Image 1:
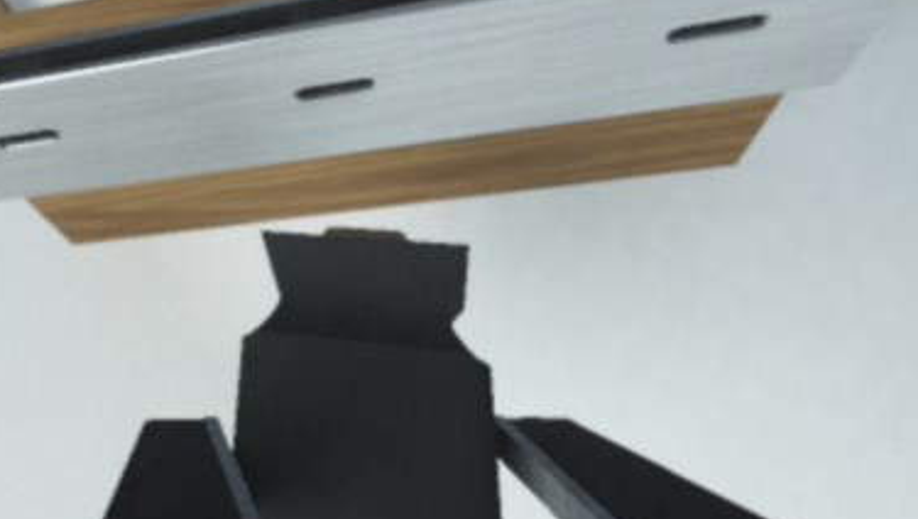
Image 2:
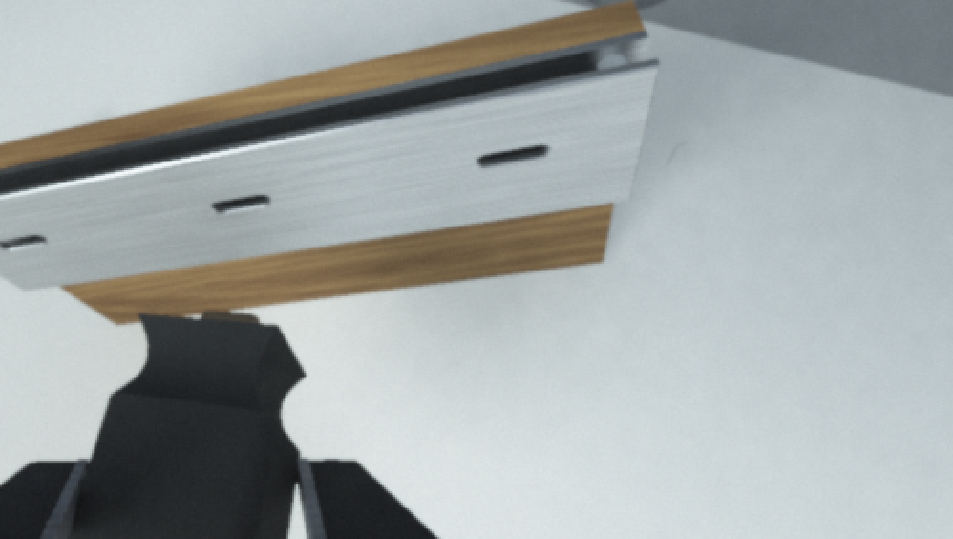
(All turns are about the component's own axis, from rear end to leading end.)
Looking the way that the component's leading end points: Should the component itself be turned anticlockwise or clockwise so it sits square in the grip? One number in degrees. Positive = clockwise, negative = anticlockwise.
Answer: 17
